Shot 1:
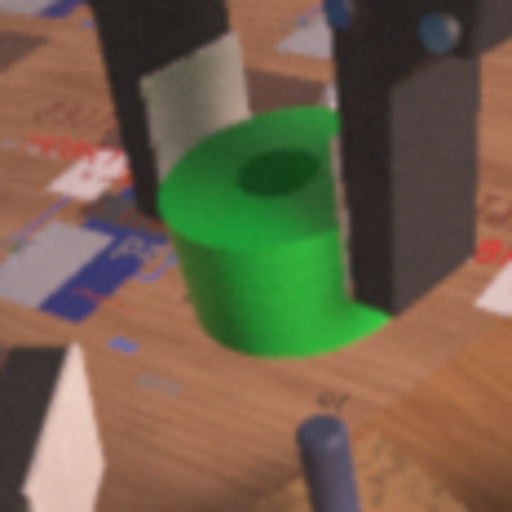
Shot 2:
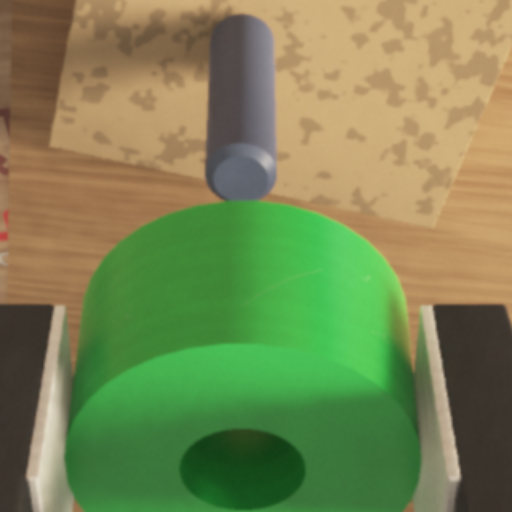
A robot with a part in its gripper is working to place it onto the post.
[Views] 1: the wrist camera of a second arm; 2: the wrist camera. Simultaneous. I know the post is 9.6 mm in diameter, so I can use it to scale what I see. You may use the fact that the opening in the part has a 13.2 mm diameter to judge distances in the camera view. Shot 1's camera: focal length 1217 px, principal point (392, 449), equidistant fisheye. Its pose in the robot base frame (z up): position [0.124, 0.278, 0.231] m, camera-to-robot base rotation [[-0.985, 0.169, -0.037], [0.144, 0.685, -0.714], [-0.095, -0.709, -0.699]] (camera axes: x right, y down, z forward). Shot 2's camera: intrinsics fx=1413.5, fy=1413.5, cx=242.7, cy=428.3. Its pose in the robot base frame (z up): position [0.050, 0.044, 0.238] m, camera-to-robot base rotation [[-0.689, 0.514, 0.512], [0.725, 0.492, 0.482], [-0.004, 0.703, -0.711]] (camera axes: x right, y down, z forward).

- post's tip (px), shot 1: (320, 427)
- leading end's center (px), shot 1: (303, 281)
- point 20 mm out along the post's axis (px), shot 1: (304, 341)
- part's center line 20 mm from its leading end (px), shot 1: (279, 181)
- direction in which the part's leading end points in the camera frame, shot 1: [0.13, 0.67, 0.73]
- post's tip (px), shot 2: (240, 179)
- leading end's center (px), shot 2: (244, 326)
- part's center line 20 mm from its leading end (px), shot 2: (242, 459)
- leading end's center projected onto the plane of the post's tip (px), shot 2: (245, 168)
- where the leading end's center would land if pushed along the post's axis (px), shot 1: (328, 423)

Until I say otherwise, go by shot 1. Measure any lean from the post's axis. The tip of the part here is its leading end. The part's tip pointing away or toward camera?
away

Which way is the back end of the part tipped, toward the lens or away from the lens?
Toward the lens

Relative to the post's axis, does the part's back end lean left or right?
left

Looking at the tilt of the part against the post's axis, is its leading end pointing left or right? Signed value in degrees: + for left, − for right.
-3

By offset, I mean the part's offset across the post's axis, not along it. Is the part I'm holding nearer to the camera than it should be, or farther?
It's farther than it should be.

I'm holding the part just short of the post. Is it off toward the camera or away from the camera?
It's off away from the camera.

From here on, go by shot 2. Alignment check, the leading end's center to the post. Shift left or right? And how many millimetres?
left, 0.6 mm
